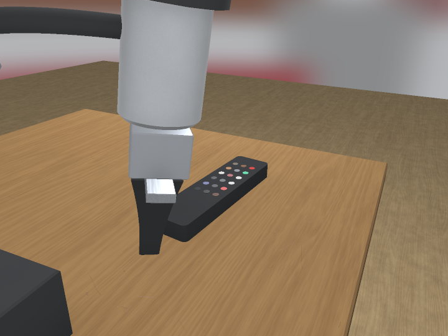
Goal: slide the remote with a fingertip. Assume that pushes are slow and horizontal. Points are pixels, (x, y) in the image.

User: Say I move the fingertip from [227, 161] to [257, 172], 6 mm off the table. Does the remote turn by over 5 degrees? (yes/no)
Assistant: yes
